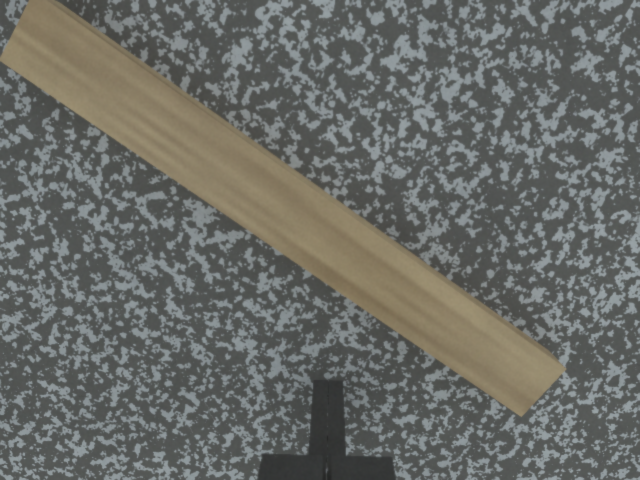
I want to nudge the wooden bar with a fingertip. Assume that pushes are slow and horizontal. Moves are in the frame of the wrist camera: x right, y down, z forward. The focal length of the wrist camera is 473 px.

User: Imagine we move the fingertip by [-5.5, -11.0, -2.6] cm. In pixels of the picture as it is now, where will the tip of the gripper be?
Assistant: [139, 57]

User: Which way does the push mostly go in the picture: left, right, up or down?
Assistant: up

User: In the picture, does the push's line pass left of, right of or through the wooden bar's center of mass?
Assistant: Left of it

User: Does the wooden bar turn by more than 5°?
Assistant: Yes.

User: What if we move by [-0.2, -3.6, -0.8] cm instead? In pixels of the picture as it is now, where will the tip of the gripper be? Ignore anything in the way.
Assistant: [321, 305]
